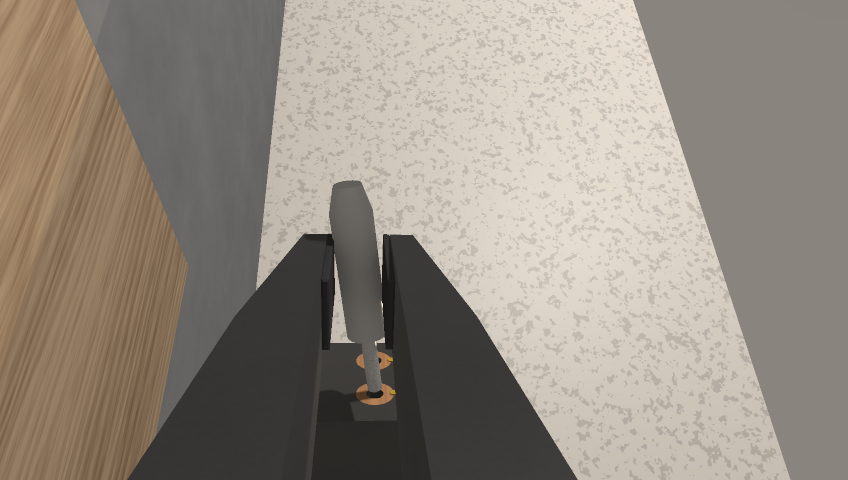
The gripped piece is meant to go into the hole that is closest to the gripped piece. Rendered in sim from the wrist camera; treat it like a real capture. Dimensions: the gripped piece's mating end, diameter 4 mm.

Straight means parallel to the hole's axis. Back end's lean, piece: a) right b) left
b
